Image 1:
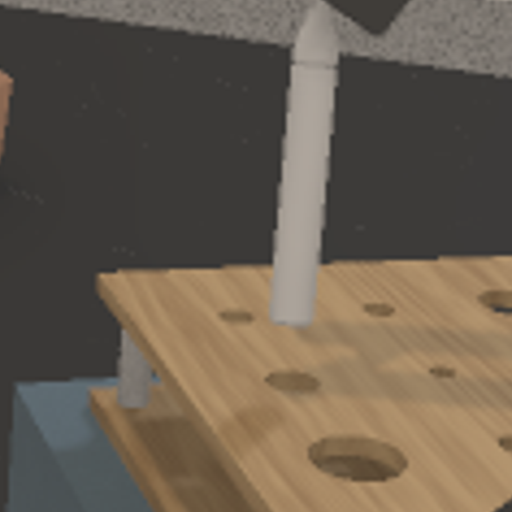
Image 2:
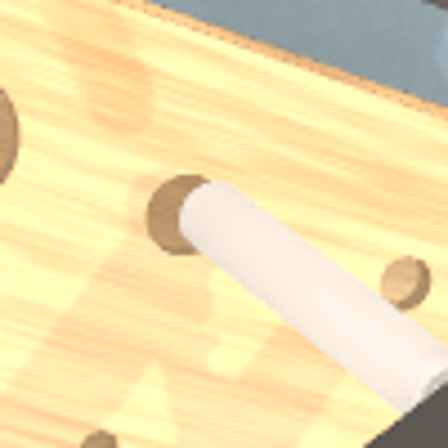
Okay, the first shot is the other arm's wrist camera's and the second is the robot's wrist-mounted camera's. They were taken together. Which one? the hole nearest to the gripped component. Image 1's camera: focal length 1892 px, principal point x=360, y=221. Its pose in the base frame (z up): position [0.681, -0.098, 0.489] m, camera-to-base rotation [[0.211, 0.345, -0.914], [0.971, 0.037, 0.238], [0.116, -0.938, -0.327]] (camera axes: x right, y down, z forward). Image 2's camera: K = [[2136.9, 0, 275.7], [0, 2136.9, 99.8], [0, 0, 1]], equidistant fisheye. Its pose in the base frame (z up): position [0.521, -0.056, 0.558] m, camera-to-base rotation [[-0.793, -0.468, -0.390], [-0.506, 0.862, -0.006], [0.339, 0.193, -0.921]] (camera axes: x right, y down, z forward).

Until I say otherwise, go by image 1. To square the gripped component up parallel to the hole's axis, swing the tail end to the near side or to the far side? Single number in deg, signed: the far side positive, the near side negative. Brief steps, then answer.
If it were straight, the gripped component would be seen about 68° from end-on
It's seen about 83° from end-on
Its tail end leans 83 - 68 = 15° to the far side, so its leading end points to the near side
Answer: -15
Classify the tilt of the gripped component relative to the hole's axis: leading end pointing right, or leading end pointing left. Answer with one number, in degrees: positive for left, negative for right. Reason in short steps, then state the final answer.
Leading end at x=290, y=324
30 mm back along its center line: x=311, y=102
If it were straight, that would be at x=314, y=111
The difference has a component of 4.7 px left
At about 7.6 px/mm, that's 4.7 / 7.6 = 0.6 mm
Its tail end leans asin(0.6 / 30) = 1° that way, so its leading end points right
Answer: -1
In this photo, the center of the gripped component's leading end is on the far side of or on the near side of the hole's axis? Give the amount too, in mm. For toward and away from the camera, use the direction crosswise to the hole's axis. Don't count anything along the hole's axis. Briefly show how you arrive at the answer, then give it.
Image 1: leading end at x=290, y=324, hole at x=292, y=382
Image 2: leading end at x=206, y=211, hole at x=186, y=215
Let g be the gap along the axis, d the offset away from image 1's camera, and s the offset to the right in image 1
s ≈ -1.2 mm
In image 1 it looks 7.7 mm out along the axis: 0.91 g + 0.41 d = 7.7
In image 2 it looks 1.1 mm out along the axis: 0.39 g + 0.92 d - 0.06 s = 1.1
Solving: g = 9.8 mm, d = -3.1 mm
Answer: near side, 3.1 mm
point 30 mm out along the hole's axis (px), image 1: x=316, y=176
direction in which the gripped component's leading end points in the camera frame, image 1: [-0.09, 0.99, 0.07]
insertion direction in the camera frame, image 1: [-0.12, 0.94, 0.33]
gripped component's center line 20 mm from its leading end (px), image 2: x=333, y=309
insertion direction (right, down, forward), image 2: [-0.34, -0.19, 0.92]
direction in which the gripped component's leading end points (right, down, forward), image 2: [-0.52, -0.34, 0.79]
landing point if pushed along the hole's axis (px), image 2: x=173, y=184
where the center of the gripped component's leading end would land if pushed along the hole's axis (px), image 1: x=283, y=389
